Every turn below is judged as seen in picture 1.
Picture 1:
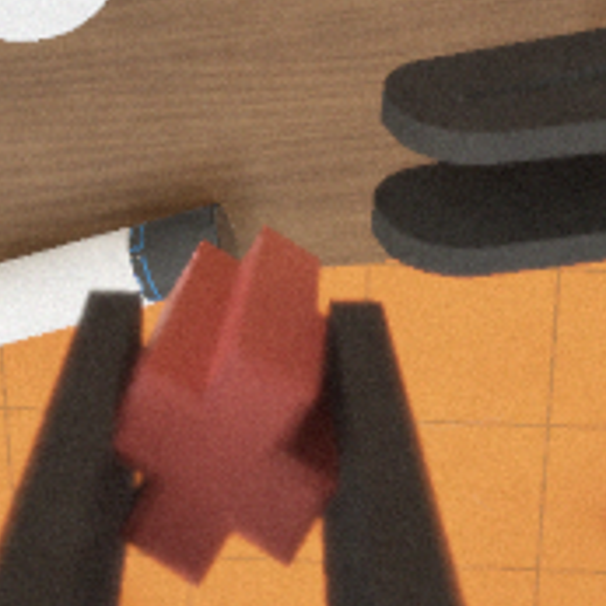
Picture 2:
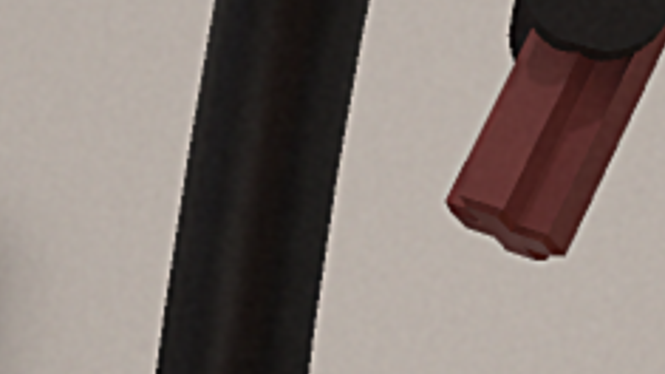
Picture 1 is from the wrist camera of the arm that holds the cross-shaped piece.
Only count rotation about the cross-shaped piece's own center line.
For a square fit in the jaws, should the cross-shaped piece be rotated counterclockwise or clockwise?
Counterclockwise
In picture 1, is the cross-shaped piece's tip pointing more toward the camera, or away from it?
Away
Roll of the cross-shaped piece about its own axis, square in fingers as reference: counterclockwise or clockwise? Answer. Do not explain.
Clockwise
